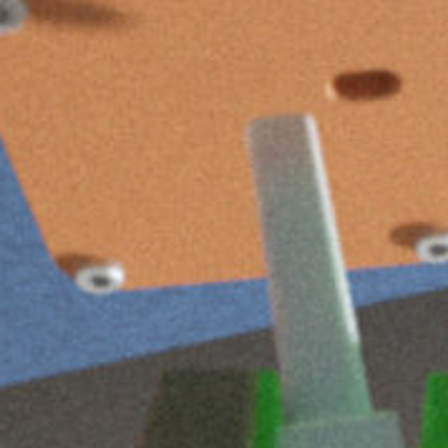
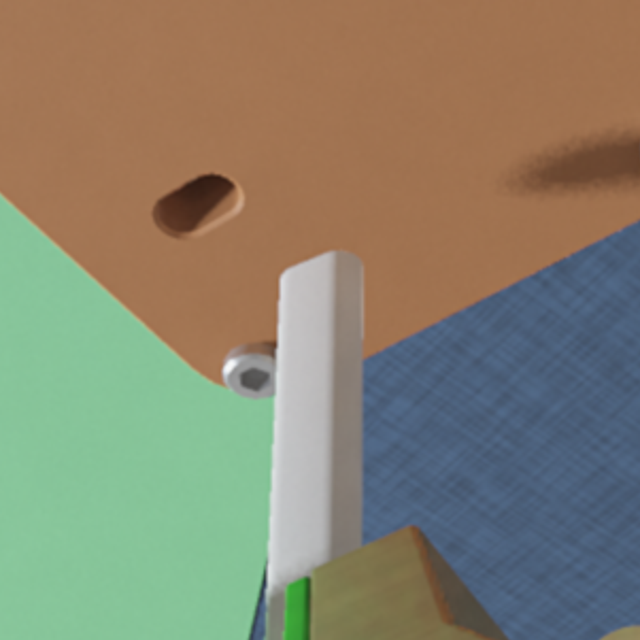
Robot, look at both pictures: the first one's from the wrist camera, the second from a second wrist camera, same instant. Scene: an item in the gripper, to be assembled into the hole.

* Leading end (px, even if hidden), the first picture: [278, 125]
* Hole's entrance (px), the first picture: [364, 86]
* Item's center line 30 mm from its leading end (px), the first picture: [318, 352]
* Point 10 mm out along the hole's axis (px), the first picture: [371, 157]
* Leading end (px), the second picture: [322, 269]
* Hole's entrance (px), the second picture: [197, 206]
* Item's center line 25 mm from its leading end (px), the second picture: [315, 539]
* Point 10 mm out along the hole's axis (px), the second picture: [188, 284]
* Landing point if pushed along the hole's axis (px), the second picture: [323, 198]
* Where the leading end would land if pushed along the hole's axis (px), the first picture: [275, 60]

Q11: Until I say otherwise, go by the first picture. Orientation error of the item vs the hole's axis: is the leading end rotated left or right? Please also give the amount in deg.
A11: Left, 5.2°

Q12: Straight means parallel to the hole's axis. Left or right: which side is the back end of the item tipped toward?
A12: Right

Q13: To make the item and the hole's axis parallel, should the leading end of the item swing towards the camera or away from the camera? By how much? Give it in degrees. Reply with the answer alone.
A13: Towards, 7.5°

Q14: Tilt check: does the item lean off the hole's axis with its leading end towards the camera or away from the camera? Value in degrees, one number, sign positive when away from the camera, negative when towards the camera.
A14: 7.5

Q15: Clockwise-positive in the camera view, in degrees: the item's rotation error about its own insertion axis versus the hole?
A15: 3.5°

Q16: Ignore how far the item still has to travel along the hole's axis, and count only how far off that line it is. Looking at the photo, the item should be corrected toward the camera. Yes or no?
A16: No
